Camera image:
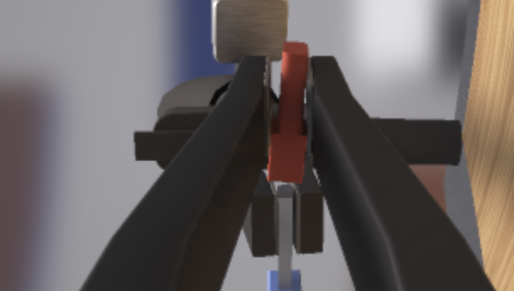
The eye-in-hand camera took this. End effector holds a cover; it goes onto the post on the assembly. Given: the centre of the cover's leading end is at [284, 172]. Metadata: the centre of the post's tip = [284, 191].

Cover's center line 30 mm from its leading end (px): [293, 76]
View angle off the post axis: 52°
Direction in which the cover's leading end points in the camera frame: [-0.07, 0.93, 0.35]
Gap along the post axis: 6.9 mm
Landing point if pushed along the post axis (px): [284, 191]
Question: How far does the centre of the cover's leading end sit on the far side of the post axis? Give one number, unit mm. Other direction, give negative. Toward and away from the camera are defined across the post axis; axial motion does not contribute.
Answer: +0.1
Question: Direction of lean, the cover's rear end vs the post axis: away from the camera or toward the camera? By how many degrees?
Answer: Away, 7°
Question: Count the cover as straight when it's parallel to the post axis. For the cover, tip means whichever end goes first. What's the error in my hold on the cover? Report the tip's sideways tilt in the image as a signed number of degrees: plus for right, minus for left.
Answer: -4°
